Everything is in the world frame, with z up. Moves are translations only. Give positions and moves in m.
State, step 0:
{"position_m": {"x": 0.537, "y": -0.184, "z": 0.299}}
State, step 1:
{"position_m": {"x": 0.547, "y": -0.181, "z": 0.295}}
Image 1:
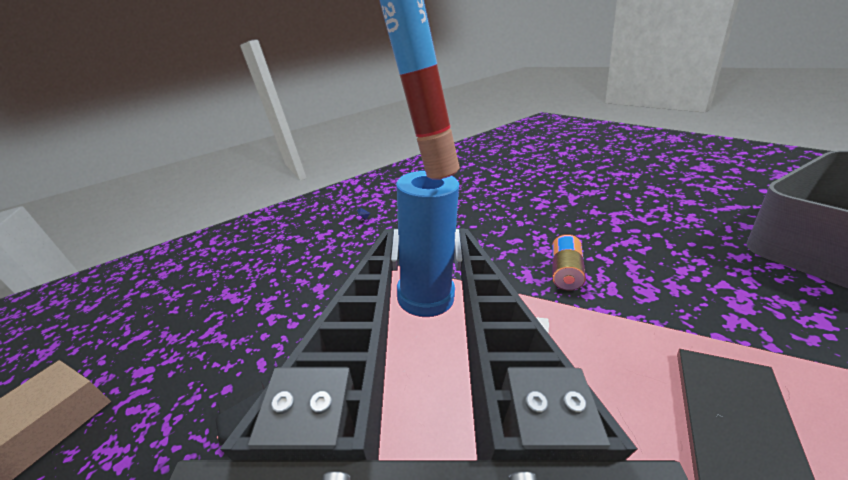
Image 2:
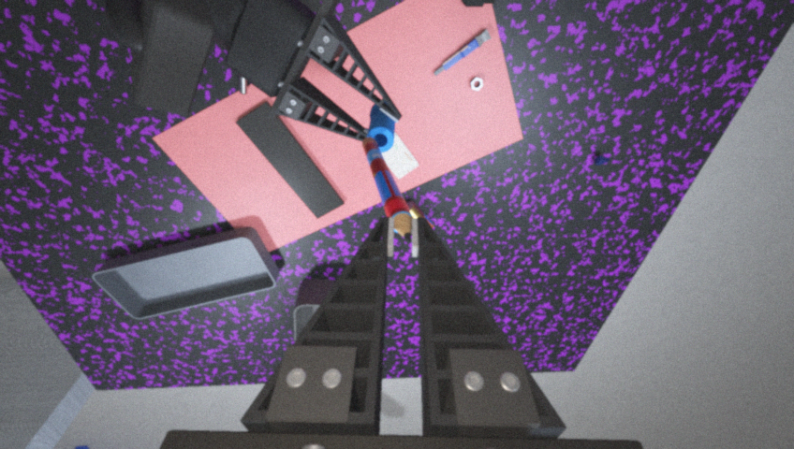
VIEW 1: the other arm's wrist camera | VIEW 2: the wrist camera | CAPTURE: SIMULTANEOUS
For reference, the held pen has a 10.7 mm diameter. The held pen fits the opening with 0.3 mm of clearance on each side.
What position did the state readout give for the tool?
{"x": 0.547, "y": -0.181, "z": 0.295}

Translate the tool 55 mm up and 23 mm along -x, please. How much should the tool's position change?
{"x": -0.023, "y": 0.000, "z": 0.055}

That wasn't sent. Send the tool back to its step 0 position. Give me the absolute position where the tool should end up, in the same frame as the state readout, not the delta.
{"x": 0.537, "y": -0.184, "z": 0.299}
